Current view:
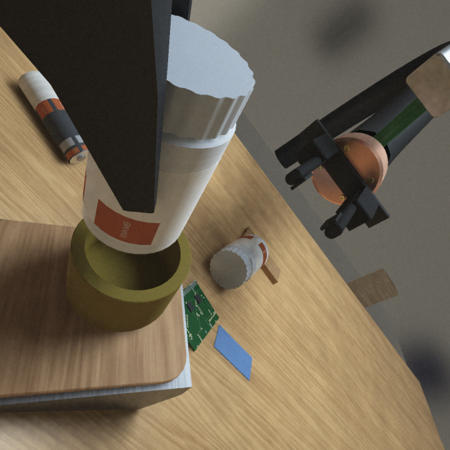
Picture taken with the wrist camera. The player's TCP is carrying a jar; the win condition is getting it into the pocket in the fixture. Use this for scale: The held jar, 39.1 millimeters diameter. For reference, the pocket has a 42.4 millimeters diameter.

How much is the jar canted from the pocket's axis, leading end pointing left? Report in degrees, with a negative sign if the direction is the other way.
0

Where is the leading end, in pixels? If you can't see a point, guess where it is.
(134, 214)

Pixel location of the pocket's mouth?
(135, 247)

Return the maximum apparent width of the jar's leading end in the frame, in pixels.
92 px

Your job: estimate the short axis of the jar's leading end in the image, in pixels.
69 px

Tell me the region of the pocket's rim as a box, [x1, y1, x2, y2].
[84, 210, 180, 290]

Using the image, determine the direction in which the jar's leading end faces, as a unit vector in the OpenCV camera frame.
[-0.40, 0.58, 0.71]

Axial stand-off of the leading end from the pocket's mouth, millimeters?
22.0 mm

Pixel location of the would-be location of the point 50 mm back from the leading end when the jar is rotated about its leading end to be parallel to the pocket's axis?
(170, 107)

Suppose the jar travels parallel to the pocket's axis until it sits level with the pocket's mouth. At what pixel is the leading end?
(124, 244)
